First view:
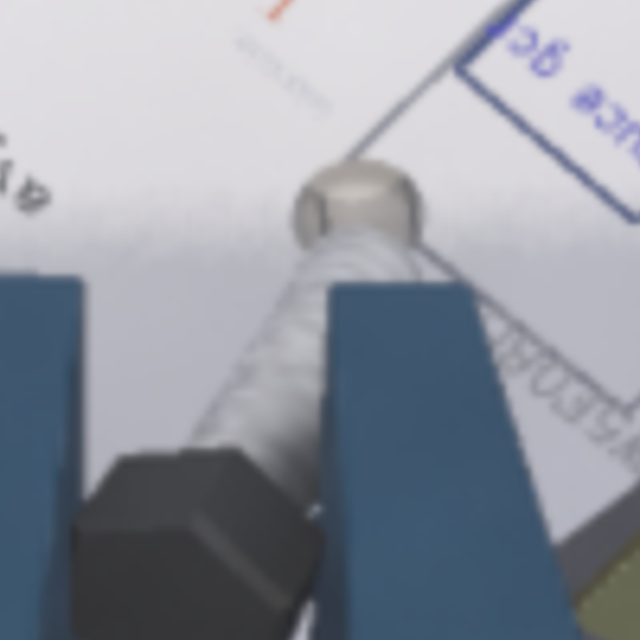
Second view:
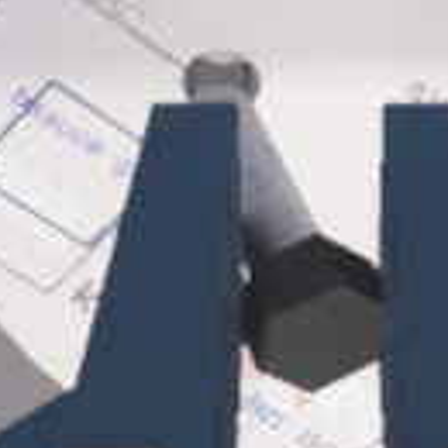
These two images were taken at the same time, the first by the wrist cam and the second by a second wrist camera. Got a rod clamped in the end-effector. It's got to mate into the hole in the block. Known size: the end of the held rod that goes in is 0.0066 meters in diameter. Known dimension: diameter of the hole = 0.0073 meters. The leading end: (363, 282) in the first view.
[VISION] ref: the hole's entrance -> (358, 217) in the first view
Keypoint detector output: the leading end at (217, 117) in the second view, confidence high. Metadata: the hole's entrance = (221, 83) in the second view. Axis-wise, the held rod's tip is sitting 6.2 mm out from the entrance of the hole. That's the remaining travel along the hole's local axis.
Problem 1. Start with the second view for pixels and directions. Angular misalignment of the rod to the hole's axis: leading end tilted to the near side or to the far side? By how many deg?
2° to the far side

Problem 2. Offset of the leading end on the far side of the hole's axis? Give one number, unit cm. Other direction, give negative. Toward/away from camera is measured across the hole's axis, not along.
-0.06

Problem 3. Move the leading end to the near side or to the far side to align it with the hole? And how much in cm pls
0.06 cm to the far side

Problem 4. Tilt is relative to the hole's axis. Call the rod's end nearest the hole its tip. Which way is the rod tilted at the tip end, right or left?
Left
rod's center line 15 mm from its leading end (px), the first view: (275, 433)
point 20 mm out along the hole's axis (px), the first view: (377, 418)
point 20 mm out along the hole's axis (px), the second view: (209, 222)
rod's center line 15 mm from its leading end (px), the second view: (267, 219)
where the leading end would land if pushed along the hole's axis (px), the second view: (220, 78)
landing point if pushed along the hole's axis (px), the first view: (358, 226)
